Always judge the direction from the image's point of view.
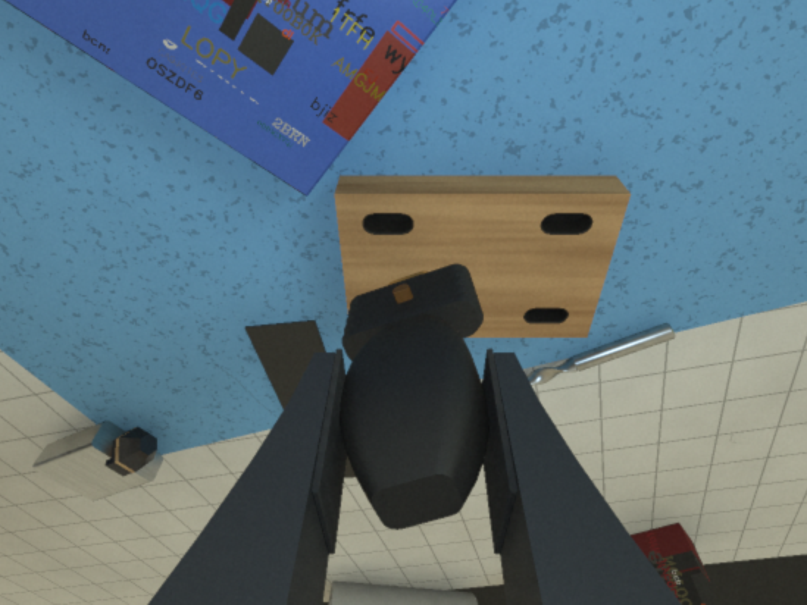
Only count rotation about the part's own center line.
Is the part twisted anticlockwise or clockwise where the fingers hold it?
Anticlockwise

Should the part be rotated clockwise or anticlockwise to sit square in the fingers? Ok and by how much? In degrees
Clockwise, 19 degrees
